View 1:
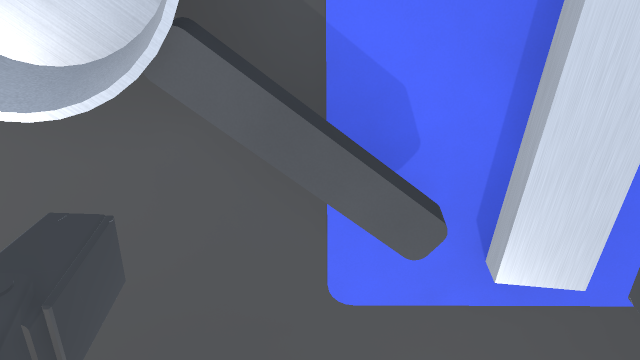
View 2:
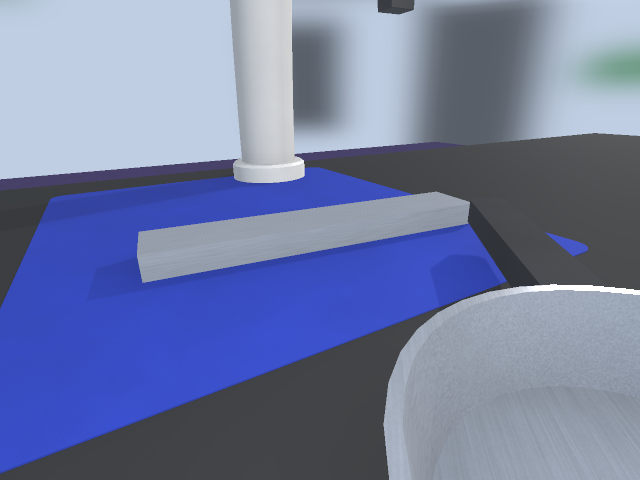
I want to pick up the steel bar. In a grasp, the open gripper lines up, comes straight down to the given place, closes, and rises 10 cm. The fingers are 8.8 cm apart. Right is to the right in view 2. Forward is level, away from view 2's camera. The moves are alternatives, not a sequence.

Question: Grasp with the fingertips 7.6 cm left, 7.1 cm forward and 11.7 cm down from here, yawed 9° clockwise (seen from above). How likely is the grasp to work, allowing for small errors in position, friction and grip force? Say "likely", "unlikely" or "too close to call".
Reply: too close to call

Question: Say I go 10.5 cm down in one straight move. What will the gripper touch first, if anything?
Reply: The pan

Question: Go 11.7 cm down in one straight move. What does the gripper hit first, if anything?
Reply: The pan
